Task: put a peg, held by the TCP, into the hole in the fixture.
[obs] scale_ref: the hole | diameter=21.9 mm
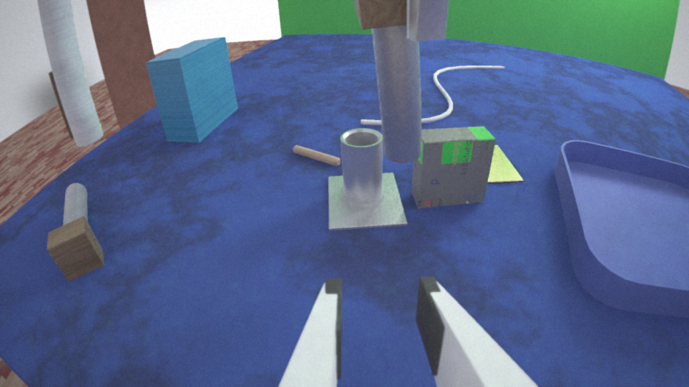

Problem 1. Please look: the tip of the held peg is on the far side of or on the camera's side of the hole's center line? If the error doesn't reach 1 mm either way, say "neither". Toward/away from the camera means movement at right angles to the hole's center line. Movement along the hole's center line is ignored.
camera's side
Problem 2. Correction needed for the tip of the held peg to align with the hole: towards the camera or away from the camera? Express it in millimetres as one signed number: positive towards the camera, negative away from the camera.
-36.2
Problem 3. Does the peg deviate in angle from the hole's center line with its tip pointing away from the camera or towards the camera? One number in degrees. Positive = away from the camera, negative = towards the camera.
+7.0
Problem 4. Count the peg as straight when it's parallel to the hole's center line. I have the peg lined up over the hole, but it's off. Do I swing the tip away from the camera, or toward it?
Toward the camera.
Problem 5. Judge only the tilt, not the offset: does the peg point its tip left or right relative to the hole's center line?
right
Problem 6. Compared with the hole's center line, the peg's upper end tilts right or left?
left
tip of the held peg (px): (402, 154)
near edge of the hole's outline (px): (360, 145)
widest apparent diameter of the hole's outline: 33 px
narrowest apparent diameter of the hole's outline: 15 px
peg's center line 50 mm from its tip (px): (398, 71)
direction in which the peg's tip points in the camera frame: [0.13, 0.73, 0.67]
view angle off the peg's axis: 53.5°
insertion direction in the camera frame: [0.04, 0.81, 0.59]
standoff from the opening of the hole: 7.7 mm
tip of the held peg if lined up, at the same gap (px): (361, 126)
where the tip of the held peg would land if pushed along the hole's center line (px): (402, 166)
